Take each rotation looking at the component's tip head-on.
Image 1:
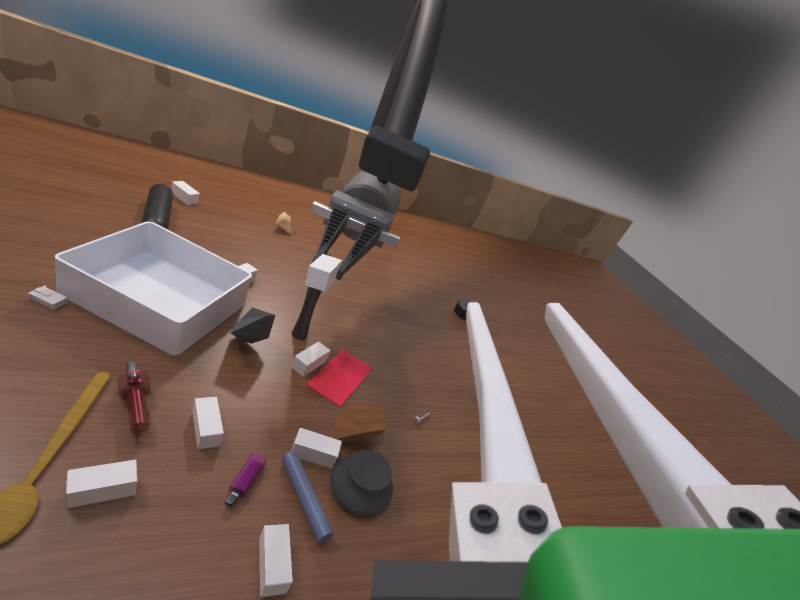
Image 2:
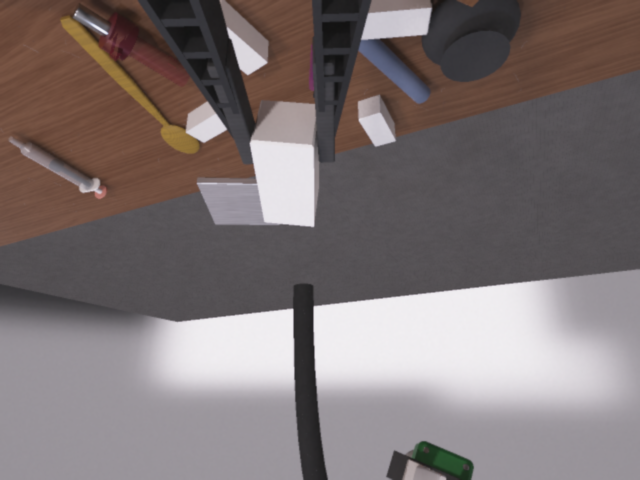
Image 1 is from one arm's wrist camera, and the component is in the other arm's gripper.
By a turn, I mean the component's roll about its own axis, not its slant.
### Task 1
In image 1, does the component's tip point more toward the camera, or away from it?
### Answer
Toward

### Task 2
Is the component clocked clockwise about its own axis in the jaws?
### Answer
No
